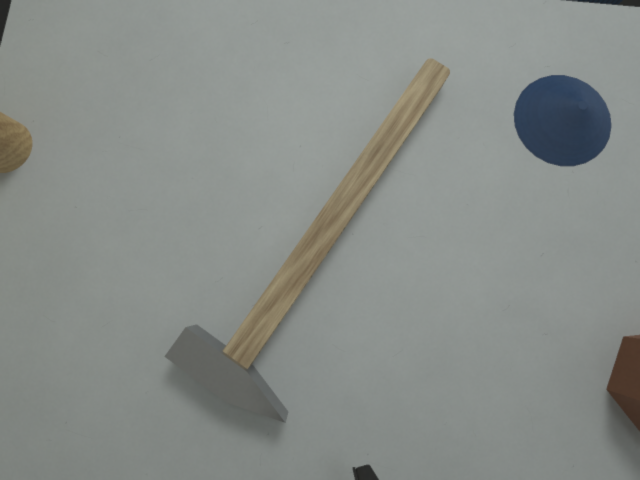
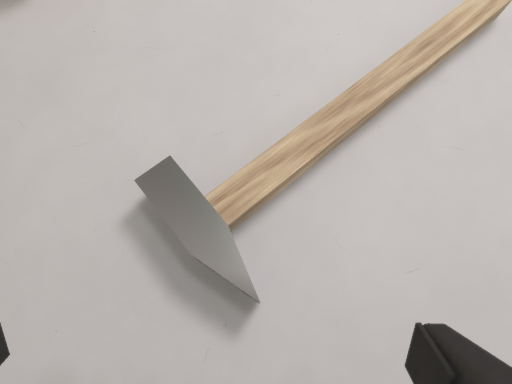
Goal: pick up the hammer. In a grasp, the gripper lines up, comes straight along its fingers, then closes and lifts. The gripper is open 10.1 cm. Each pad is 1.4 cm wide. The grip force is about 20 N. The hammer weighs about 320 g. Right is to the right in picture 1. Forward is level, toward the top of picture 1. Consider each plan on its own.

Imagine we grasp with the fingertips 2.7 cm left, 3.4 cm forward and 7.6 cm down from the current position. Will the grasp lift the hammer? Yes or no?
Yes

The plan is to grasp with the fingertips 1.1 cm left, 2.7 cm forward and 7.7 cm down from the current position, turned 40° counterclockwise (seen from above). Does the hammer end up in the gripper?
Yes

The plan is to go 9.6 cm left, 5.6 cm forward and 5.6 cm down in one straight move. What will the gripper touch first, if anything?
Nothing
